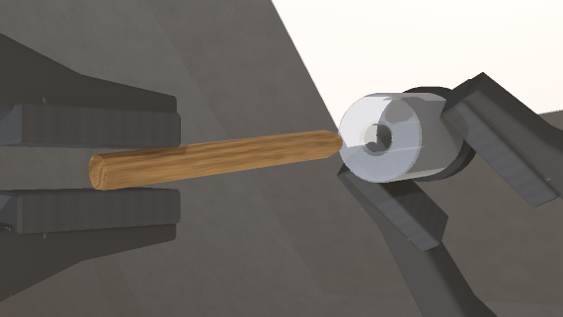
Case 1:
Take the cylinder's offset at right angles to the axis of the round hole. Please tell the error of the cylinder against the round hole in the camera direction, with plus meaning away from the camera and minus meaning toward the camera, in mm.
+2.0 mm
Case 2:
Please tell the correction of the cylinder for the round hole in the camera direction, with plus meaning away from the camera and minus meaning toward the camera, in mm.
-2.0 mm
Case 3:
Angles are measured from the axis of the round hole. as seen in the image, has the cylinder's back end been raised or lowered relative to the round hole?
it's been lowered.
